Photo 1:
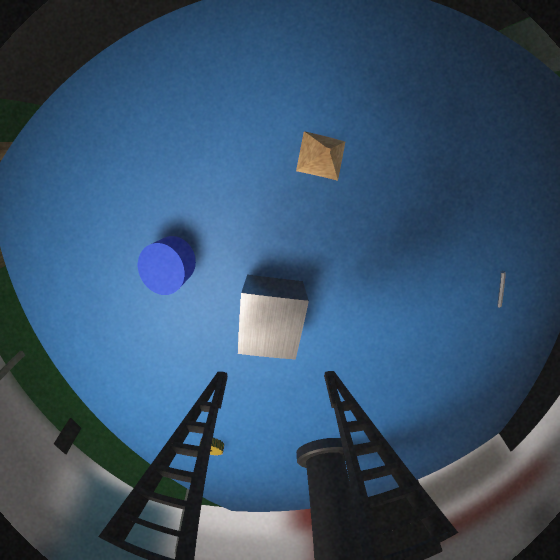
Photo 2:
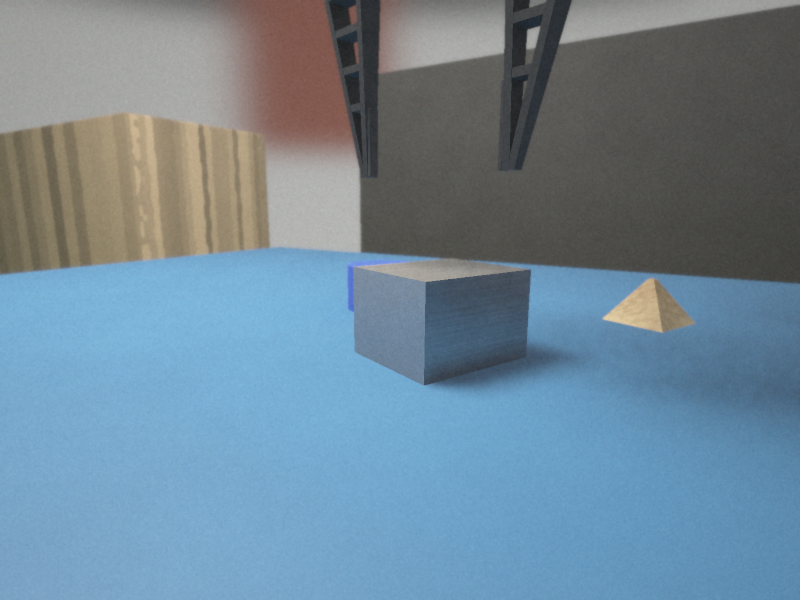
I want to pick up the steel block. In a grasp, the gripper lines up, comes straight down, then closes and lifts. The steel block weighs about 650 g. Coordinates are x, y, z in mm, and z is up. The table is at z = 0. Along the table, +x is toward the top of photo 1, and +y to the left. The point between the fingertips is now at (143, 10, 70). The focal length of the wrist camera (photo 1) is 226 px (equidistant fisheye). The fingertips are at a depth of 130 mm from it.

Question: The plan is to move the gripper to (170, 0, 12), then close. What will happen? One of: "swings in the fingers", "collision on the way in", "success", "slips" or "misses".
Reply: collision on the way in

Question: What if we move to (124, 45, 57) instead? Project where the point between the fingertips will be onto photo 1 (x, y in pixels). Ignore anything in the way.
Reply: (227, 379)

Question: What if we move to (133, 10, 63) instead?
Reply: (276, 379)
